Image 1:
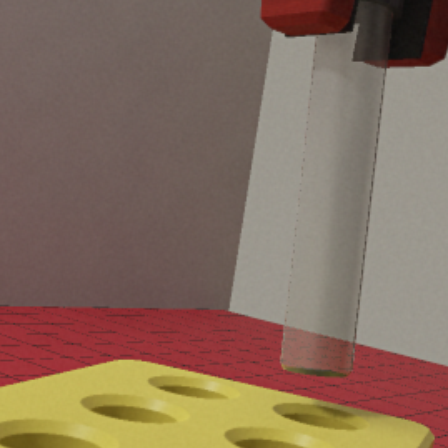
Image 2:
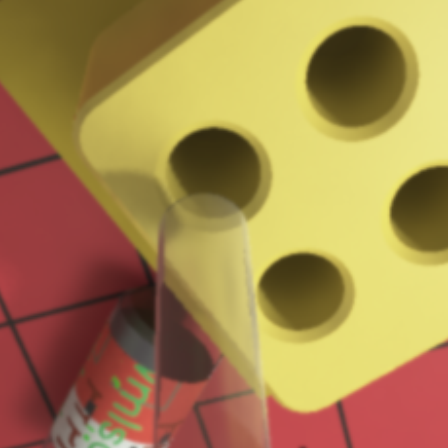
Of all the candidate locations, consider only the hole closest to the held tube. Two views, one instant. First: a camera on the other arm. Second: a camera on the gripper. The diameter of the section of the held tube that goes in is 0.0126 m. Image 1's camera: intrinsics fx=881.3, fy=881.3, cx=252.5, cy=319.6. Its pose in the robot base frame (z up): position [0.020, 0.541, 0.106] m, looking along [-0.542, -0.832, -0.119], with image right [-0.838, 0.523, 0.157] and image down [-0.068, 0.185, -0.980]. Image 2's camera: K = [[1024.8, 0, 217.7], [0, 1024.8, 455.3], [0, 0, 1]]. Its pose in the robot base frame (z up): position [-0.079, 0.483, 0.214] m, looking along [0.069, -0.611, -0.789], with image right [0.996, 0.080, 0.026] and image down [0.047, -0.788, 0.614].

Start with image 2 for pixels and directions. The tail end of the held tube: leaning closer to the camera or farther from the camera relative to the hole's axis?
farther
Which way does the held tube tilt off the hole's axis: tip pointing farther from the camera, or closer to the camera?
closer
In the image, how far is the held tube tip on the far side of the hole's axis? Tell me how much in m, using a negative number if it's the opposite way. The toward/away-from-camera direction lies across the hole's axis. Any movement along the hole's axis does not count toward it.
+0.0049
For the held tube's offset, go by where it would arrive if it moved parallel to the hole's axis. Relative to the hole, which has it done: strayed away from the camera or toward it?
away
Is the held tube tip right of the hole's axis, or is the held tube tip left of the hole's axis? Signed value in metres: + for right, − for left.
-0.0018
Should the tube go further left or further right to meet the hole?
right
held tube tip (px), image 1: (315,372)
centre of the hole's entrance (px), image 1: (320,416)
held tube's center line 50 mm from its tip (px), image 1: (347,83)
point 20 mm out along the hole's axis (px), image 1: (340,300)
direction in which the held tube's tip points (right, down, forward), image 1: [-0.11, 0.99, 0.06]
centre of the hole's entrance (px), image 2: (213,178)
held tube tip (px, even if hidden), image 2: (203,230)
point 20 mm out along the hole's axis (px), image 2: (217,241)
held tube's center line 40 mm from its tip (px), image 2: (210,414)
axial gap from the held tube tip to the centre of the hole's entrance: 0.0065 m
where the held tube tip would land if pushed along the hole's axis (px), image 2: (202,211)
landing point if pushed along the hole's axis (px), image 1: (309,408)
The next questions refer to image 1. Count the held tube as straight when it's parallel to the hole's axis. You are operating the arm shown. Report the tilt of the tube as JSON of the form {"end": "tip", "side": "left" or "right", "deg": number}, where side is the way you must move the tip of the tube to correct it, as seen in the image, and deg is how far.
{"end": "tip", "side": "left", "deg": 3}
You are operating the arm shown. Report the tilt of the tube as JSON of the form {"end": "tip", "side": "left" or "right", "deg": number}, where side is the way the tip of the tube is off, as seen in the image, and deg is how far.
{"end": "tip", "side": "right", "deg": 3}
